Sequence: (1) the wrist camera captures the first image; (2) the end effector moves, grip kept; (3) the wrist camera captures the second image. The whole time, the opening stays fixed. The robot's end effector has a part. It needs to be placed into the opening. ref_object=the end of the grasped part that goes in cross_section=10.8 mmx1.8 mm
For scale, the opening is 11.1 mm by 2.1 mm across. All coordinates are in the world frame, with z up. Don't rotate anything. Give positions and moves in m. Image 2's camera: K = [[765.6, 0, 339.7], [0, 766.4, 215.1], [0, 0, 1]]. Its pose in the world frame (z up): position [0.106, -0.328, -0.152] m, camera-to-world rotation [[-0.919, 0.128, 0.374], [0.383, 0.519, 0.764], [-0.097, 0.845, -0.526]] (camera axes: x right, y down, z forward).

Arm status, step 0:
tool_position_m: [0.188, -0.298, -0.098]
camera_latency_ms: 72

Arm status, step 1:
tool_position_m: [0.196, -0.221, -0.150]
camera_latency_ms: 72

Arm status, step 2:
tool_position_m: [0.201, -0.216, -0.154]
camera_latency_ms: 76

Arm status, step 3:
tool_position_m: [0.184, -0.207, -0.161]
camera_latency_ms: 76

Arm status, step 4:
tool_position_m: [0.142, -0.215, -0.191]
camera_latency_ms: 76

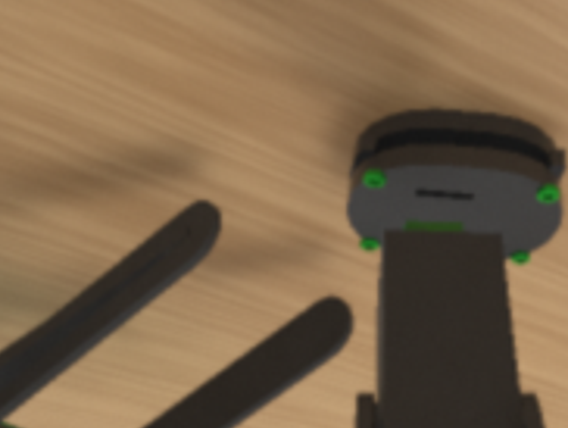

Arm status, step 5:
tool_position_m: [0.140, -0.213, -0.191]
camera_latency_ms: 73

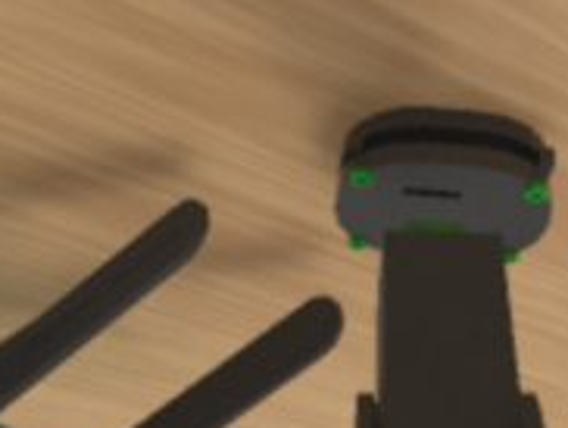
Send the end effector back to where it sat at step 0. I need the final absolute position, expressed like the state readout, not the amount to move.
[0.188, -0.298, -0.098]
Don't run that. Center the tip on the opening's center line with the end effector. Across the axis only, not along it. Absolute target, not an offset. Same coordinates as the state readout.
[0.142, -0.208, -0.191]
